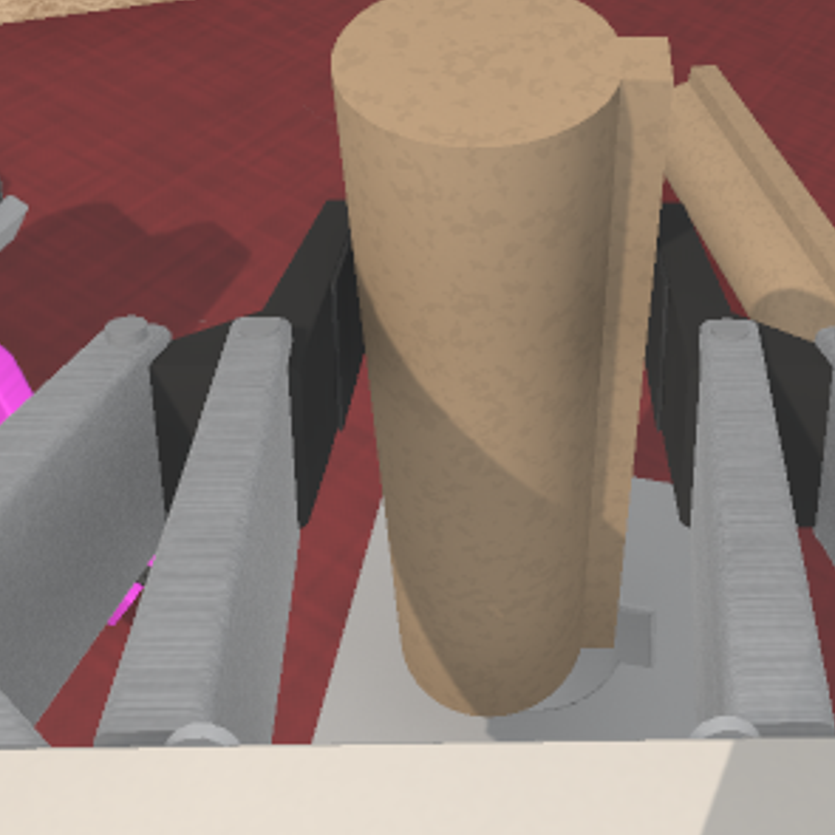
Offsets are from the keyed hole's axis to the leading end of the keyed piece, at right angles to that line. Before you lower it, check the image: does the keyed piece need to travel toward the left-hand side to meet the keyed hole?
No
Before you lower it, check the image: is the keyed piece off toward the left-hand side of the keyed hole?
Yes
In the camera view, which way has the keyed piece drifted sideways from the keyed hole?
To the left
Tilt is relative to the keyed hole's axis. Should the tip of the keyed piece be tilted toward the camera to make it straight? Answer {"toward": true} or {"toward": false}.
{"toward": true}
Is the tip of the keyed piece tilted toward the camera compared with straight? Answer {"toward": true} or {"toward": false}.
{"toward": false}
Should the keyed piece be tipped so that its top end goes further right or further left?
right
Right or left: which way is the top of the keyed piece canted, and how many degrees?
Left, 6 degrees
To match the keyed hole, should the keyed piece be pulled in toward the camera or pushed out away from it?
Pushed out
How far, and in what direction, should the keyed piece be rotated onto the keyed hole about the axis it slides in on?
7 degrees clockwise
